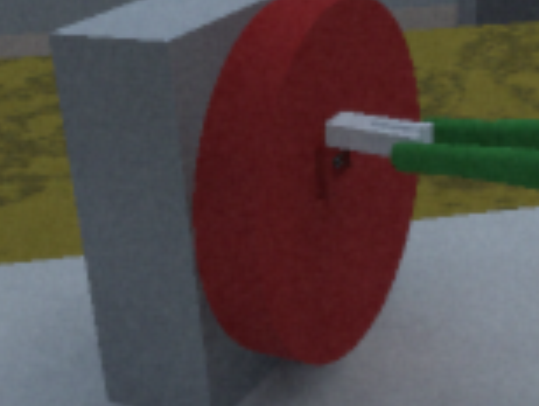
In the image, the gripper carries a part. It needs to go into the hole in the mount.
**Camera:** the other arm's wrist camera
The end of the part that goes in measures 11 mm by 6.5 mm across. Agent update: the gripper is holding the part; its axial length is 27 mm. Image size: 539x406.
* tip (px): x=333, y=128
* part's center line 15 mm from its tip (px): x=381, y=135
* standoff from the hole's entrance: 0 mm
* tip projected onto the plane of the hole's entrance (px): x=332, y=127
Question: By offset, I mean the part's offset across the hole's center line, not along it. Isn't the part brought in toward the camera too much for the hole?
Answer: Yes
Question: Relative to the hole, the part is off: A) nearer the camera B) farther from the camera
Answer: A
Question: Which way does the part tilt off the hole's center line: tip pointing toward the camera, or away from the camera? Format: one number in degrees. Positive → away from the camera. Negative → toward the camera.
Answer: -1
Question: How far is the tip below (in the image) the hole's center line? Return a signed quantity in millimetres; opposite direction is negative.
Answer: -10
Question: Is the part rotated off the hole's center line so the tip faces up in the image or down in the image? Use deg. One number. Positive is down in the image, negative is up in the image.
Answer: -3
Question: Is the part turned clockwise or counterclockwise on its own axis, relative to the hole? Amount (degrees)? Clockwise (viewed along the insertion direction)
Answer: Unclear from this view: somewhere between 6° clockwise and 36° counterclockwise. A closer look or another angle would help.
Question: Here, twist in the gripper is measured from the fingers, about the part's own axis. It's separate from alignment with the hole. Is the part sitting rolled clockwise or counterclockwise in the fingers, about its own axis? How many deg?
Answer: Can't tell exactly from this view: somewhere between 24° clockwise and 18° counterclockwise. A closer look or another angle would help.
